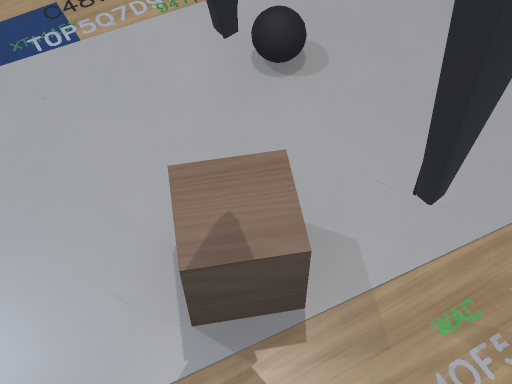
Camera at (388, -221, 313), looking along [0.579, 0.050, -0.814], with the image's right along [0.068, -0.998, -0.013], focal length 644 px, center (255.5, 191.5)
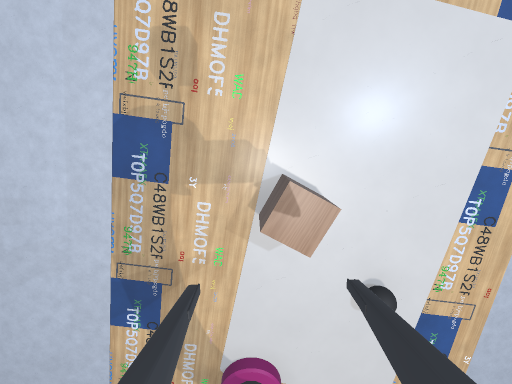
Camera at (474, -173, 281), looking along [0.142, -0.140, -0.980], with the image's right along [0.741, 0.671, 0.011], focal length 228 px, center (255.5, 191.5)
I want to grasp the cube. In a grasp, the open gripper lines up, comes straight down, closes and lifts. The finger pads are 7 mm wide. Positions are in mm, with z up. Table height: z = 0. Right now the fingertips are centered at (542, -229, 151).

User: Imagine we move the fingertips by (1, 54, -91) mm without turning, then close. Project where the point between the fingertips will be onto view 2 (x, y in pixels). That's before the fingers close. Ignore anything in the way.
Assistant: (303, 194)

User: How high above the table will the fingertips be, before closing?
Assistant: 59 mm

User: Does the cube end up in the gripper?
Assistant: No
